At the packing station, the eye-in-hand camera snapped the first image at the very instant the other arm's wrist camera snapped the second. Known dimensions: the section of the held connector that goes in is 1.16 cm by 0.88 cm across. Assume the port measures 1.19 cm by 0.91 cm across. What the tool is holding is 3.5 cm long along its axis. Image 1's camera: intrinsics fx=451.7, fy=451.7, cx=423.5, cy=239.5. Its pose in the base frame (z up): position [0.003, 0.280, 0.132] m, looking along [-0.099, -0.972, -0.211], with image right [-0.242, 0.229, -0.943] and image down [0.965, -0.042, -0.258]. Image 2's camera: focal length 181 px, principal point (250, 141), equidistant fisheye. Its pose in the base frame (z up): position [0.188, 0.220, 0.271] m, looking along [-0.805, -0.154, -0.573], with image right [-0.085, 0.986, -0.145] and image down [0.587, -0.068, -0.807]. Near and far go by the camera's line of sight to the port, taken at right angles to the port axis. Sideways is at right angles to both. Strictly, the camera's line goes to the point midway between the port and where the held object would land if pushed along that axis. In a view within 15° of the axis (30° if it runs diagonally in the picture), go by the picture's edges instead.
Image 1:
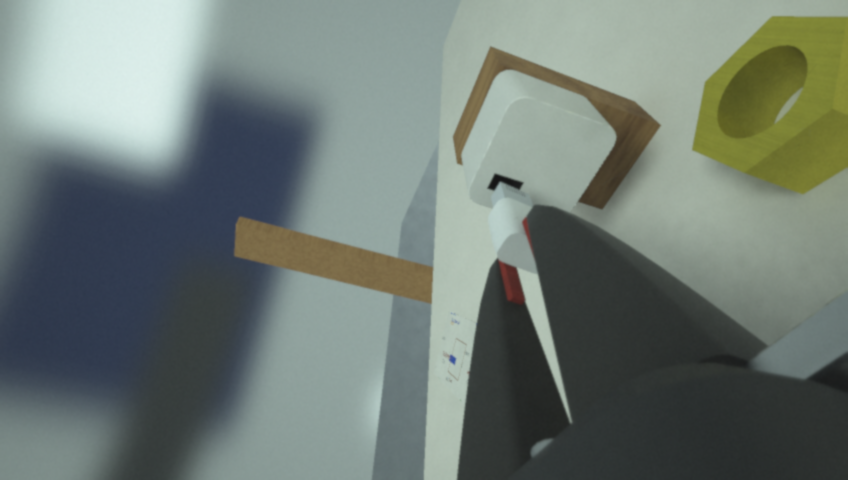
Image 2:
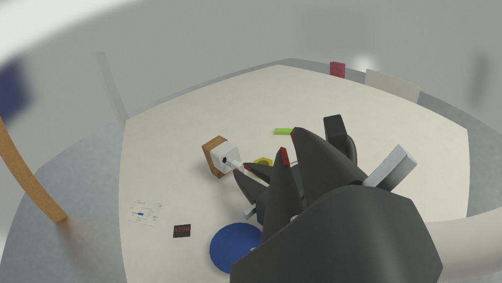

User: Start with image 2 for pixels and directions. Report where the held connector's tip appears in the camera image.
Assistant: (228, 161)

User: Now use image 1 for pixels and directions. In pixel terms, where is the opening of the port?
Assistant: (505, 185)

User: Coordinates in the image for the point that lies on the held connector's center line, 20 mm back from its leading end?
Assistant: (519, 226)

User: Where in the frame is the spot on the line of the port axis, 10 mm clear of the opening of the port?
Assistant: (509, 199)

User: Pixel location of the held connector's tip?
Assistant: (509, 195)

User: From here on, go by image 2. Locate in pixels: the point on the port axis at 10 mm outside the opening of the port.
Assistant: (228, 162)

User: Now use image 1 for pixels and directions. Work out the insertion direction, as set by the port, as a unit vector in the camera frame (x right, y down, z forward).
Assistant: [-0.02, -0.60, 0.80]

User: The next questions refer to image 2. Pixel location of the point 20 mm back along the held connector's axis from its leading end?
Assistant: (235, 166)

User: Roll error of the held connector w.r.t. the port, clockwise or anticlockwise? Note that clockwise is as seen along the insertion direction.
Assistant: clockwise

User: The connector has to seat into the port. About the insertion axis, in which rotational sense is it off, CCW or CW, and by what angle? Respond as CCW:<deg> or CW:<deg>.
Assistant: CW:5

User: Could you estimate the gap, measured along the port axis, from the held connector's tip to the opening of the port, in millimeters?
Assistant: 8

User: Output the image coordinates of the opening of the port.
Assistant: (225, 160)

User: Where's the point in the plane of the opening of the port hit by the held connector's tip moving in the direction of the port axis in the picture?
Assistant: (225, 159)

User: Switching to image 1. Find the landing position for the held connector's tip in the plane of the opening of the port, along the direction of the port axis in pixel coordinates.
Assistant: (506, 183)

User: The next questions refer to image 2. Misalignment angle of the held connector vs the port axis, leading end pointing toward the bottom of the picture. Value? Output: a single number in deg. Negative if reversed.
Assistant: 2

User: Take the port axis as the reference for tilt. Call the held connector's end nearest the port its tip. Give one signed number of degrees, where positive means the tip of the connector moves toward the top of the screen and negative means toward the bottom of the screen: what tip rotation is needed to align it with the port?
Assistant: 2
